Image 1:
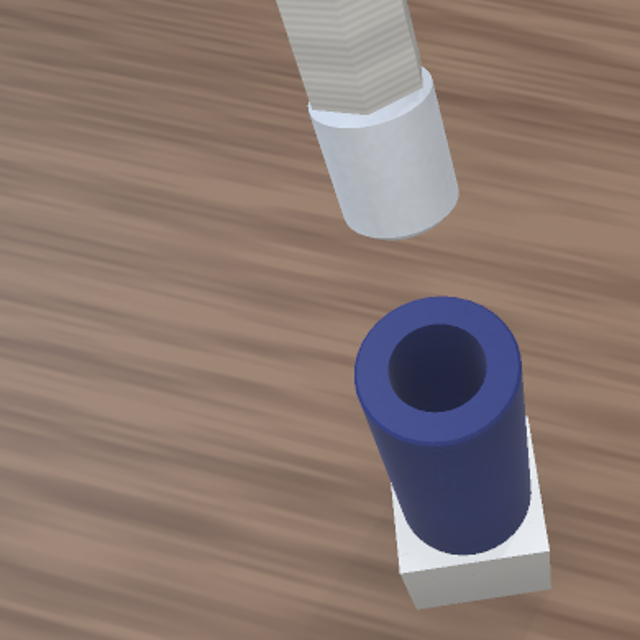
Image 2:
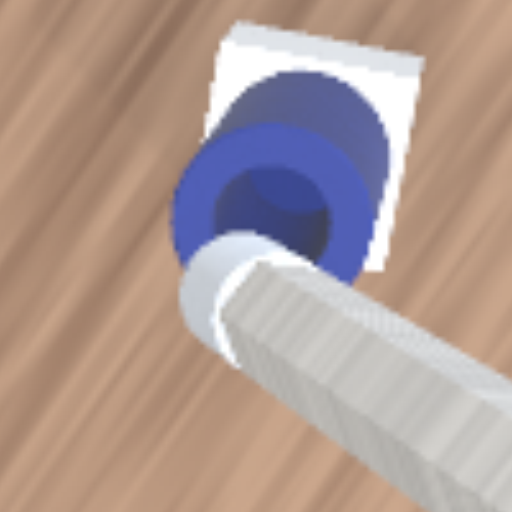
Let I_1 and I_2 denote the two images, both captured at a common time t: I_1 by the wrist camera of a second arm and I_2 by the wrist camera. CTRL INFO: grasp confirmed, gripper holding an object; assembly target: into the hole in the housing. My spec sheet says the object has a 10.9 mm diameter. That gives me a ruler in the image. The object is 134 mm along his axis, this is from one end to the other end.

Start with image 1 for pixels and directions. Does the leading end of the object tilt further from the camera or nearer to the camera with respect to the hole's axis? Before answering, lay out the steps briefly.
If it were straight, the object would be seen about 36° from end-on
It's seen about 56° from end-on
Its back end leans 56 - 36 = 20° further from the camera, so its leading end points nearer to the camera
Final answer: Nearer
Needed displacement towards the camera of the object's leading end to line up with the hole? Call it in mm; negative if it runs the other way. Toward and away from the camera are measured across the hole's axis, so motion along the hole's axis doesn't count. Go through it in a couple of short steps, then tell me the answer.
Leading end at [403, 210], hole at [437, 367]
Gap along the axis ≈ 32.8 mm
Pushed straight in, it lands at [439, 369]
Its miss has a component of 2.7 px nearer to the camera
Scale that way ≈ 7.38 px/mm
Offset = 2.7 / 7.38 = 0.4 mm
Final answer: -0.4
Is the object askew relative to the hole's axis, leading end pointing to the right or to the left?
Right
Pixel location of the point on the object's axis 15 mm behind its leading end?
[362, 65]
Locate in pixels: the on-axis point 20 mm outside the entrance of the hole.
[417, 279]
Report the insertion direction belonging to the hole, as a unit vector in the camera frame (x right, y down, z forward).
[0.03, 0.43, 0.90]
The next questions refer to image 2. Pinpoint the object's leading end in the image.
[237, 291]
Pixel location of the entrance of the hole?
[271, 223]
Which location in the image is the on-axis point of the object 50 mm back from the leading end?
[417, 411]
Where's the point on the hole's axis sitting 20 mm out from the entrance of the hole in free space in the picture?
[254, 262]
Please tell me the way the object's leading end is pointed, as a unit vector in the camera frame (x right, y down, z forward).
[-0.41, -0.17, 0.89]
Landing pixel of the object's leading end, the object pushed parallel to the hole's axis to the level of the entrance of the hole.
[267, 225]
